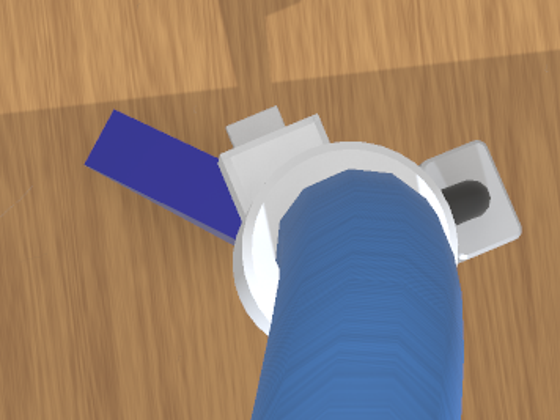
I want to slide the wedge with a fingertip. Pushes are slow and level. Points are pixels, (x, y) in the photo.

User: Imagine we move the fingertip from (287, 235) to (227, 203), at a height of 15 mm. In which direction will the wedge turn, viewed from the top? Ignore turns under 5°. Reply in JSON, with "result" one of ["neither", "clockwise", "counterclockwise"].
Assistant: {"result": "neither"}
